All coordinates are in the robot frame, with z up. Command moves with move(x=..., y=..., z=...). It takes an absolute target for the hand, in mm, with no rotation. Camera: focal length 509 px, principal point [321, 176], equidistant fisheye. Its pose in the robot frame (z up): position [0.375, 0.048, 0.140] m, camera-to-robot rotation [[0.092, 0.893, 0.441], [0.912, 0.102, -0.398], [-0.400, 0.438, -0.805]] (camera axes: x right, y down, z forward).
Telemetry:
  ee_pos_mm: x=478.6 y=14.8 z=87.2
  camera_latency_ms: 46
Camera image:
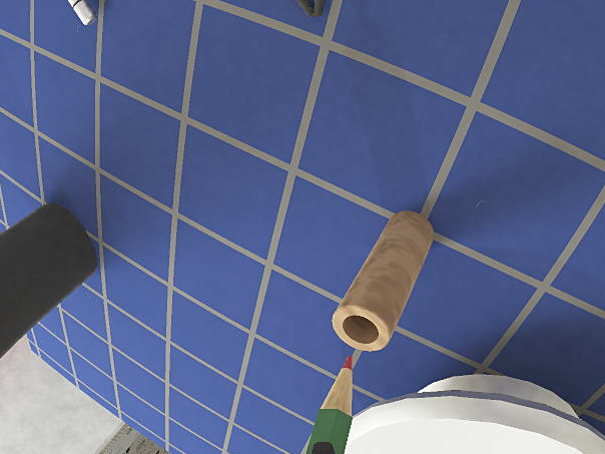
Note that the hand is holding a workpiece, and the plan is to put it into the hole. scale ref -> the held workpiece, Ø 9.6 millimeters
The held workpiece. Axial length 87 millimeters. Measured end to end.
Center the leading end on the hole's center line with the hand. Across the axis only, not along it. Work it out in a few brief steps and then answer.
Now at x=478.6 y=14.8 z=87.2
Move by x=-4.3 y=0.7 z=0.0
x: 478.6 - 4.3 = 474.3
y: 14.8 + 0.7 = 15.5
z: 87.2 + 0.0 = 87.2
Final answer: move(x=474.3, y=15.5, z=87.2)
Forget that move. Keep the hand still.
move(x=478.6, y=14.8, z=87.2)
